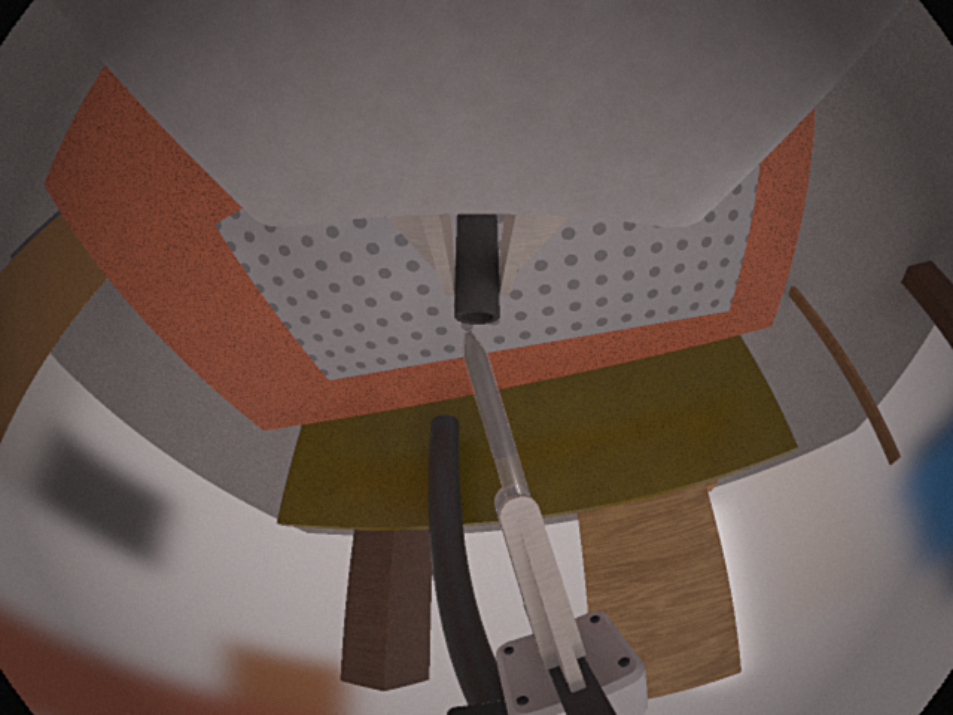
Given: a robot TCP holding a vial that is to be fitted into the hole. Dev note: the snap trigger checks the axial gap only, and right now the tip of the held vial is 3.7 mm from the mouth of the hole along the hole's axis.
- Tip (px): (467, 329)
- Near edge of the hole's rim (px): (477, 312)
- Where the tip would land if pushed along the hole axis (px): (467, 319)
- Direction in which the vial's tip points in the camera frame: [-0.29, -0.96, 0.04]
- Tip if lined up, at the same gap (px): (477, 328)
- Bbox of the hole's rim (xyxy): [460, 312, 494, 323]

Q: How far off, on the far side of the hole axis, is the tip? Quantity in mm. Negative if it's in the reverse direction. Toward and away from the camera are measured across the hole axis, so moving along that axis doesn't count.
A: 1.0

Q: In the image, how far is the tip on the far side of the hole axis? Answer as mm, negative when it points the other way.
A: 1.0

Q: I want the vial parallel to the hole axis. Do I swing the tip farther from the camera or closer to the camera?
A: Farther

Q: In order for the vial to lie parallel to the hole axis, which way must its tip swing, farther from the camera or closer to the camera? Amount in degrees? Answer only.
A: 9° farther

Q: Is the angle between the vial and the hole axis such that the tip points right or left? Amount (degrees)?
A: 17° left

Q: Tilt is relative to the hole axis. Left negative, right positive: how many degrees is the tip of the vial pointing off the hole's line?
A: -17°
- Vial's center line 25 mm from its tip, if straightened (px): (466, 405)
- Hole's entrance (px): (477, 318)
